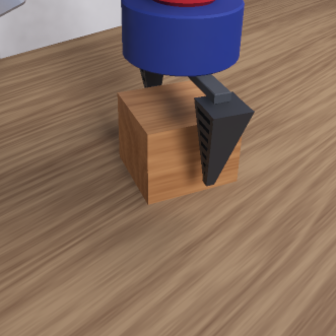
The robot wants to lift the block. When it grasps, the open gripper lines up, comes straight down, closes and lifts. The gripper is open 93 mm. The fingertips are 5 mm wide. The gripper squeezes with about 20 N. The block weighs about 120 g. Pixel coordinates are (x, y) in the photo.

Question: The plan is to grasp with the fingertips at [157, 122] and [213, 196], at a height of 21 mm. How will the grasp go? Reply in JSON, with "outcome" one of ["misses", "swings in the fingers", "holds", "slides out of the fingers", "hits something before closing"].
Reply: {"outcome": "holds"}
